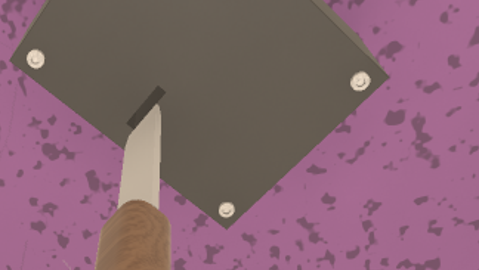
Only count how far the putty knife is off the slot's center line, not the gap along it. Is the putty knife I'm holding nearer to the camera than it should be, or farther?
It's farther than it should be.
